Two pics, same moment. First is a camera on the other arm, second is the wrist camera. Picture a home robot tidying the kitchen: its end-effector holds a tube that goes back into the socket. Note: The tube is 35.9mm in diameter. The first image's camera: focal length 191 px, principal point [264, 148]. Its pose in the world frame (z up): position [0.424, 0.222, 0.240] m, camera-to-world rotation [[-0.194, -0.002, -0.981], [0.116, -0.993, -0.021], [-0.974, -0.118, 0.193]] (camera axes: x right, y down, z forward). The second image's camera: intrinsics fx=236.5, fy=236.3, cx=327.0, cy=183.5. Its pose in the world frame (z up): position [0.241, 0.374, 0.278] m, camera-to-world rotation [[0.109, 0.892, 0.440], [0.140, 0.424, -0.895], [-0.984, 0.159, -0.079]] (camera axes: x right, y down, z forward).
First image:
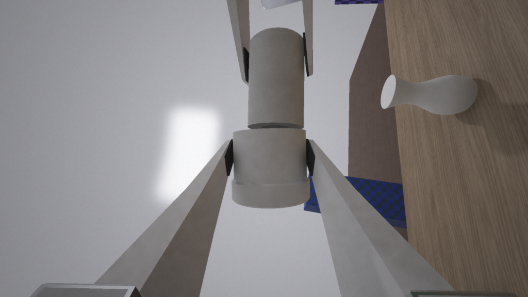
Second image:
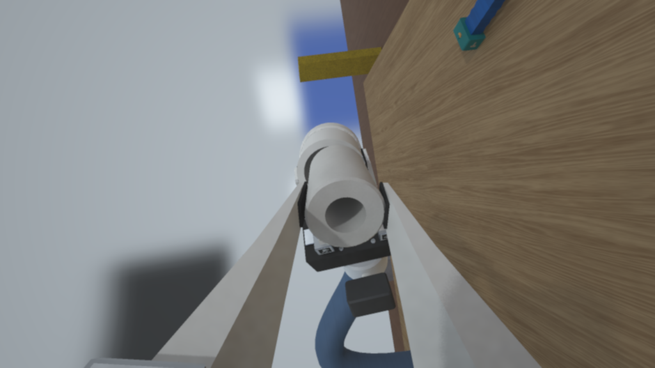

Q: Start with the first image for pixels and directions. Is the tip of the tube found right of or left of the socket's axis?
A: right
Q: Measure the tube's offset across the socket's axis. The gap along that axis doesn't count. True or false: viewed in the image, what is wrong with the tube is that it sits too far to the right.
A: True
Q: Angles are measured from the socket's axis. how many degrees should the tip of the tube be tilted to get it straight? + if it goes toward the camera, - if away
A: -2°
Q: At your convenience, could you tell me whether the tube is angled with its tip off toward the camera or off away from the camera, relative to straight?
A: Toward
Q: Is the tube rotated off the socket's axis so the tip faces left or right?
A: left
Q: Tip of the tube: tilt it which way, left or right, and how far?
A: 3° to the right
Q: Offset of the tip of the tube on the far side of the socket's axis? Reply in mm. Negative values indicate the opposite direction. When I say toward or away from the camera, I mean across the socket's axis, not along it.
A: 0.7
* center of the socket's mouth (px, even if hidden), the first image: [269, 132]
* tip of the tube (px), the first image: [275, 127]
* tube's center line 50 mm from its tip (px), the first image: [276, 51]
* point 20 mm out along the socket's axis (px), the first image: [268, 101]
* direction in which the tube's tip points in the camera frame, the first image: [-0.02, 1.00, -0.05]
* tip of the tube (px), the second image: [337, 171]
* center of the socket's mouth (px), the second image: [331, 172]
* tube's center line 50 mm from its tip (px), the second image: [344, 210]
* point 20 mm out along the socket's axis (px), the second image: [331, 186]
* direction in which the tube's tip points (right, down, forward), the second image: [-0.03, -0.40, 0.92]
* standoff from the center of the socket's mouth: 2.9 mm
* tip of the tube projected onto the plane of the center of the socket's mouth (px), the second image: [337, 170]
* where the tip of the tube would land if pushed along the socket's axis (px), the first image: [275, 132]
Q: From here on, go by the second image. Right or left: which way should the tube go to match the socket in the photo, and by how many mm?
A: Left, 3.9 mm
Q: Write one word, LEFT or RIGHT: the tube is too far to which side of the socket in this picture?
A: RIGHT
